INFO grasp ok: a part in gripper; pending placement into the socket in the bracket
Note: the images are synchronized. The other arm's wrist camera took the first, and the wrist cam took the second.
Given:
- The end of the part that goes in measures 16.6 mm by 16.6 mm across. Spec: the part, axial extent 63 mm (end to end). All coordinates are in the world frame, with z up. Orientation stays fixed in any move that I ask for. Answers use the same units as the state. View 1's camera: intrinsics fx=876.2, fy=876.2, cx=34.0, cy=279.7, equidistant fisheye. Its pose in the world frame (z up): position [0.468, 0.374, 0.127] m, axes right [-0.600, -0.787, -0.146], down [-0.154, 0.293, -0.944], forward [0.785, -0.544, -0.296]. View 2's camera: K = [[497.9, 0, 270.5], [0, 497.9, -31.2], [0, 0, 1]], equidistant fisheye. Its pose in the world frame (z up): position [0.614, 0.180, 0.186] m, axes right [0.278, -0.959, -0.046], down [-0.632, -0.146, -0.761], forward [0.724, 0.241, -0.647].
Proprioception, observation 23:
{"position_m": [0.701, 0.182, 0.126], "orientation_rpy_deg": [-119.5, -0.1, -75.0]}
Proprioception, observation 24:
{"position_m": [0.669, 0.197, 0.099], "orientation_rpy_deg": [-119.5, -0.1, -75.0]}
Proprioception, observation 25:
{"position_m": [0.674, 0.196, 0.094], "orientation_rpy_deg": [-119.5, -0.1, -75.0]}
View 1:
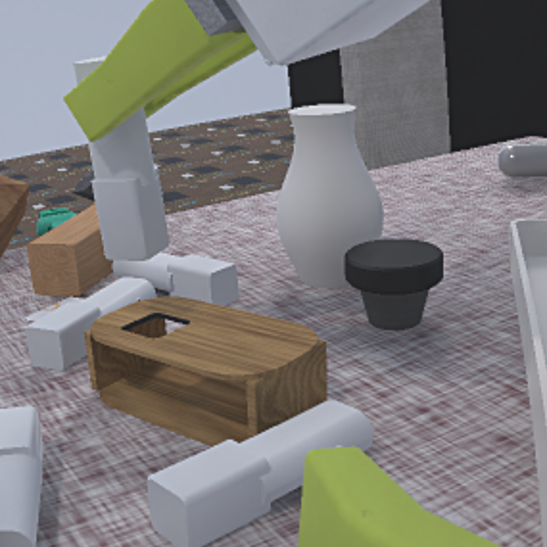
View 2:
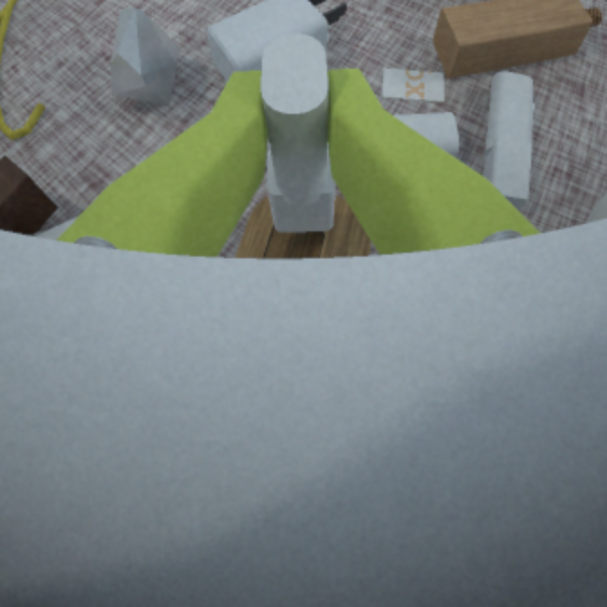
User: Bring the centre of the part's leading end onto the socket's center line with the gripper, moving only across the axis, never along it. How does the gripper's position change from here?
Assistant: [-0.006, 0.001, 0.000]

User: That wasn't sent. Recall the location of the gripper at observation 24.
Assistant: [0.669, 0.197, 0.099]
